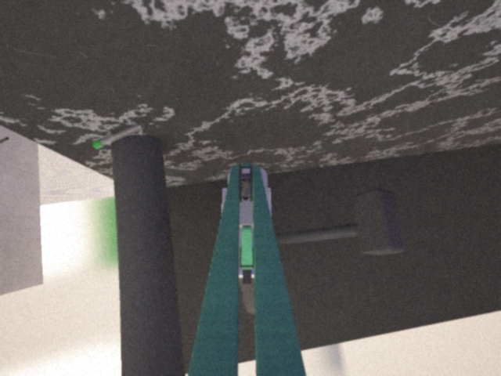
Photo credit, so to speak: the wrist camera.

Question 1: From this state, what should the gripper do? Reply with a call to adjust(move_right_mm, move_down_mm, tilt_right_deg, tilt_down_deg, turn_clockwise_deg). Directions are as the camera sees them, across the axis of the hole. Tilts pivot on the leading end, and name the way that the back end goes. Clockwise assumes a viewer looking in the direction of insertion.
adjust(0.0, 0.1, 0, 0, 0)
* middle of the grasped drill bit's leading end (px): (245, 194)
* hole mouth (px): (245, 196)
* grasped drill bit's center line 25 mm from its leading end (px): (245, 186)
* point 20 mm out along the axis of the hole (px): (245, 191)
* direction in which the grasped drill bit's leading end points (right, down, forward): [-0.02, 0.18, 0.98]

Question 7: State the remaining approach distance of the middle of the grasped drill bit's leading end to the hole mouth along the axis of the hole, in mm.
Can't tell exactly from nearly end-on: roughly 0 to 19 mm. A look from the side would settle it.
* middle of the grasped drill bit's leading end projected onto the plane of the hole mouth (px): (245, 196)
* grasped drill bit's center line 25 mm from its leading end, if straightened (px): (245, 186)
